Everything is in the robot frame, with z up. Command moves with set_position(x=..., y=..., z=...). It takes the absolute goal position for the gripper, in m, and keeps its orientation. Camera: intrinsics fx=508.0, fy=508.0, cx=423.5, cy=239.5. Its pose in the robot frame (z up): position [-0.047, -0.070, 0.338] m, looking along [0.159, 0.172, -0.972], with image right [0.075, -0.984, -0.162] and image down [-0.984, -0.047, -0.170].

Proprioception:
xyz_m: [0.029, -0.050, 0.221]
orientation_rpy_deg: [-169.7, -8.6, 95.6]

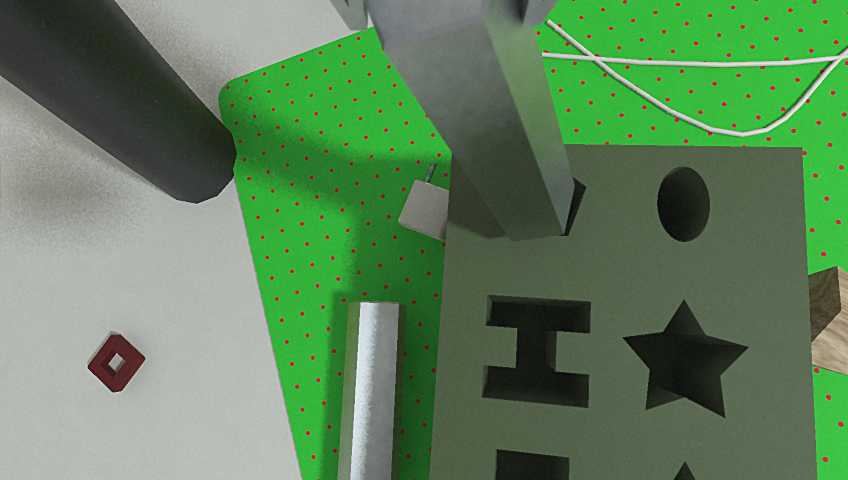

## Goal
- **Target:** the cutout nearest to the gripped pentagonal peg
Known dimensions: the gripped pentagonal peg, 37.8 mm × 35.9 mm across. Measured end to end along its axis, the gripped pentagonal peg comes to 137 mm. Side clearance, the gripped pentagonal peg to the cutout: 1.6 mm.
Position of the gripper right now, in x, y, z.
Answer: [0.029, -0.050, 0.221]
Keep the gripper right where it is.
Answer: set_position(x=0.029, y=-0.050, z=0.221)
